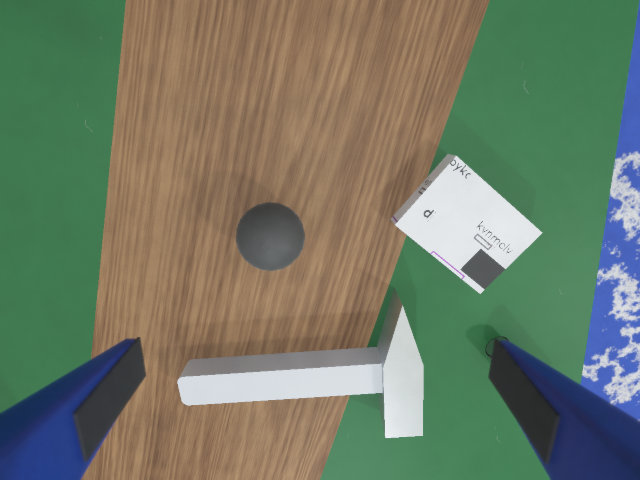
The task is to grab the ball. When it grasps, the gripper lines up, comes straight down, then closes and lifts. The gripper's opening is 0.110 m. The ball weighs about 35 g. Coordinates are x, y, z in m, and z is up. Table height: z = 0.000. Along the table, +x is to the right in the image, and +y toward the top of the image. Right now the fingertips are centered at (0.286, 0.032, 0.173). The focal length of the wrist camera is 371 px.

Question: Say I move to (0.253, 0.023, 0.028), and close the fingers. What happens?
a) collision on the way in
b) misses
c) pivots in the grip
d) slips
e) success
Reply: e
